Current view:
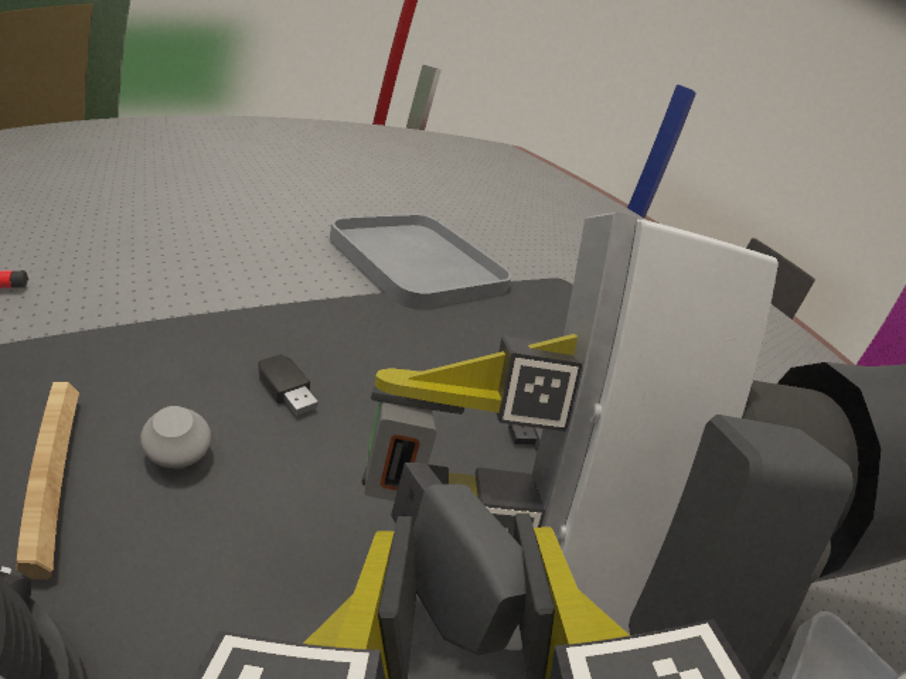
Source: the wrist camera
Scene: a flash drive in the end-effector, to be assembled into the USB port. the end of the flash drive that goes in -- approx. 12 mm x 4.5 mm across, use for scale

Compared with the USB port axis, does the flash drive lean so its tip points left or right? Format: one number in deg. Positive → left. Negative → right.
18.4
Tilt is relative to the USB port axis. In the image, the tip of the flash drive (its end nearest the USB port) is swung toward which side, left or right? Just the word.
left
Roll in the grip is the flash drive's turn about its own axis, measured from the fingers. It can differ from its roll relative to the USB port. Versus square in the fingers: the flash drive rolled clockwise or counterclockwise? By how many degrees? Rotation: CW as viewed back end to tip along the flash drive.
18.6° clockwise
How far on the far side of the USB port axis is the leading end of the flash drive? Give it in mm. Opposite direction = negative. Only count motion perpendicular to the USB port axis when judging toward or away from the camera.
-5
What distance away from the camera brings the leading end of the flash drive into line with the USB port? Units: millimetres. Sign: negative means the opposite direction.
5
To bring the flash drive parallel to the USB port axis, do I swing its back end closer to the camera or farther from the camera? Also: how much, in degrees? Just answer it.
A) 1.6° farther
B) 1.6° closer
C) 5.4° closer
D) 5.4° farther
C
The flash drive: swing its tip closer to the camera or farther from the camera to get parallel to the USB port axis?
farther
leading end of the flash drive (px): (408,489)
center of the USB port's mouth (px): (399,463)
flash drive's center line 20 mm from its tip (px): (454,558)
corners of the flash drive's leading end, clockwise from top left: (404,461), (426,462), (411,515), (390,515)
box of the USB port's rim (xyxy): [383, 438, 416, 488]
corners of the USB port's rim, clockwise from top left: (395,438), (416,442), (403,488), (383,484)
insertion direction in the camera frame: [-0.12, -0.22, 0.97]
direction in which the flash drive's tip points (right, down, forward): [-0.43, -0.29, 0.86]
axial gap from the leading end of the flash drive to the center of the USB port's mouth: 20 mm
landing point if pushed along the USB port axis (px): (405,444)
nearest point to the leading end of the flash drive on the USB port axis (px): (401,511)
